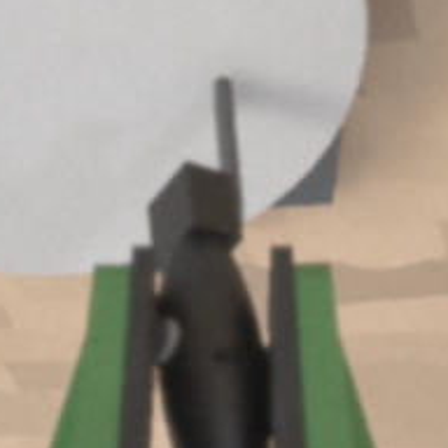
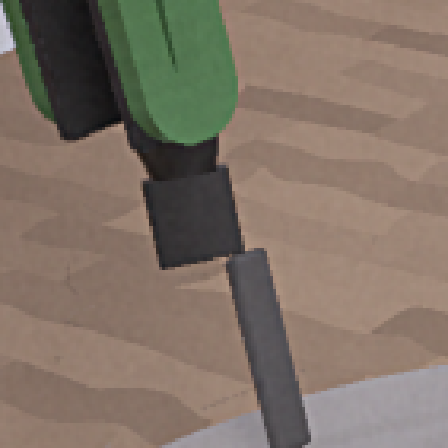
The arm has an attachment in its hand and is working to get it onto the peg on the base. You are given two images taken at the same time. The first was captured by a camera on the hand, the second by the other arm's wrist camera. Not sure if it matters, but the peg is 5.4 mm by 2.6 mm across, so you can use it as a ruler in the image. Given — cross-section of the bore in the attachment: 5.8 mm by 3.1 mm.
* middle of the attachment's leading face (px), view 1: [189, 189]
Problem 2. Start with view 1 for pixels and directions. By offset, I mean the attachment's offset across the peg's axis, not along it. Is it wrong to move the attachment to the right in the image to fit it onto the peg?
No
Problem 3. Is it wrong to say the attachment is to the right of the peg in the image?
Yes
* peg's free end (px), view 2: [244, 254]
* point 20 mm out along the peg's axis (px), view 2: [203, 86]
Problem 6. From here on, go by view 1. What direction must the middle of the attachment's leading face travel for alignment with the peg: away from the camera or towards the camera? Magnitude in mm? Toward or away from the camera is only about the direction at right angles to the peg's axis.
away, 8.8 mm
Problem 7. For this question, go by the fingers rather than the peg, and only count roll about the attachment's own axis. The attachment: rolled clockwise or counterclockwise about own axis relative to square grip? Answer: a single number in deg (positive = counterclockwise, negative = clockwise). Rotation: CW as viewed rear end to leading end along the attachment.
-31.7
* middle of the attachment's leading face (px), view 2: [202, 258]
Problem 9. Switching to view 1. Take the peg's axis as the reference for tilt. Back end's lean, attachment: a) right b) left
a
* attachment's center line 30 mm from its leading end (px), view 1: [218, 419]
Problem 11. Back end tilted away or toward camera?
away
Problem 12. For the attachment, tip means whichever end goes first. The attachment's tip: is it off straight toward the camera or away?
Toward, by 4.2°.
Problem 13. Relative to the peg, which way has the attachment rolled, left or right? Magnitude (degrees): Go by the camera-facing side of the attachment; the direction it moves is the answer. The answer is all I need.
right, 31.3°
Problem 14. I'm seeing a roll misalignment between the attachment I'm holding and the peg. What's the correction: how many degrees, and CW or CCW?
31.3° CCW
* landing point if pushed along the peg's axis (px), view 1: [188, 172]
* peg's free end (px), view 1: [233, 219]
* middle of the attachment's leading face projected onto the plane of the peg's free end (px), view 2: [208, 281]
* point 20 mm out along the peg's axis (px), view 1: [245, 352]
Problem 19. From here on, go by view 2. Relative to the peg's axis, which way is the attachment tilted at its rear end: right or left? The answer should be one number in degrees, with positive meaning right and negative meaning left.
1.7
